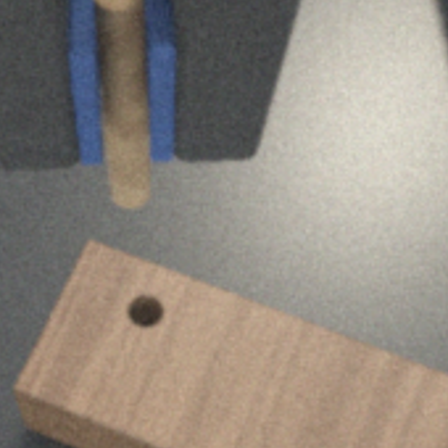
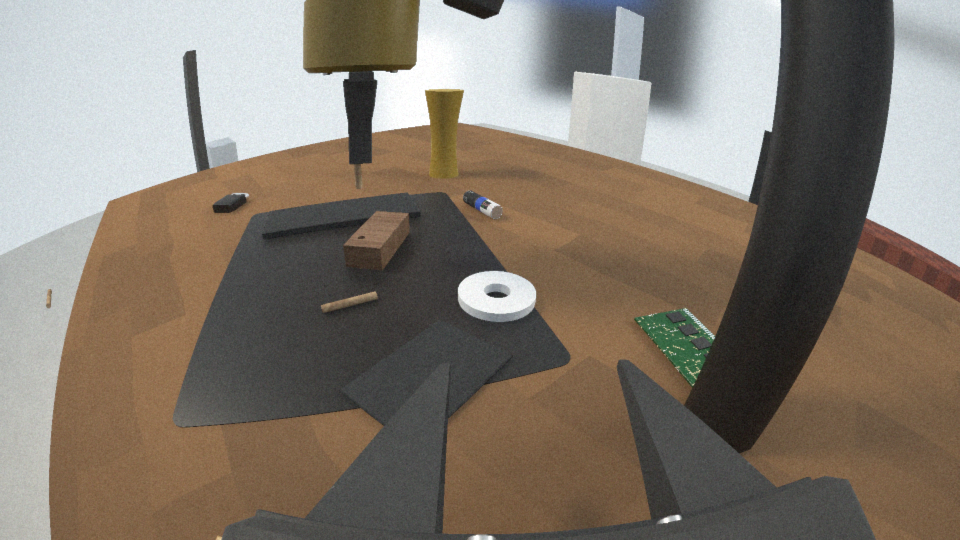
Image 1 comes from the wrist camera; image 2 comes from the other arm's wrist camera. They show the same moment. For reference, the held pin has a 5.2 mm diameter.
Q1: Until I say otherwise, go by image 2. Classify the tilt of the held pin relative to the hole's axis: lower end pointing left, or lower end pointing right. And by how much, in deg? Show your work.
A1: Lower end at x=359, y=187
10 mm back along its center line: x=358, y=174
If it were straight, that would be at x=358, y=174
The difference has a component of 0.0 px left
At about 1.41 px/mm, that's 0.0 / 1.41 = 0.0 mm
Its rear end leans asin(0.0 / 10) = 0° that way
Answer: 0°
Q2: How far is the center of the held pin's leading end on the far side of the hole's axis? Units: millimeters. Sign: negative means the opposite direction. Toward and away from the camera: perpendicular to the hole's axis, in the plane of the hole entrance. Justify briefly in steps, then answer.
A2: Image 2: lower end at x=359, y=187, hole at x=361, y=237
Image 1: lower end at x=130, y=191, hole at x=145, y=311
Let g be the gap along the axis, d the offset away from image 2's camera, and s the offset to the right in image 2
s ≈ 1.8 mm
In image 2 it looks 35.2 mm out along the axis: 0.91 g + 0.41 d = 35.2
In image 1 it looks -1.6 mm across the axis (right is positive): 1.0 d + 0.02 s = -1.6
Solving: g = 39.4 mm, d = -1.6 mm
Answer: -1.6
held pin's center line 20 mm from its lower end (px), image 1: x=124, y=94
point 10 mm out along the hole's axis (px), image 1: x=144, y=282
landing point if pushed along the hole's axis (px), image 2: x=363, y=238
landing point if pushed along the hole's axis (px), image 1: x=136, y=321
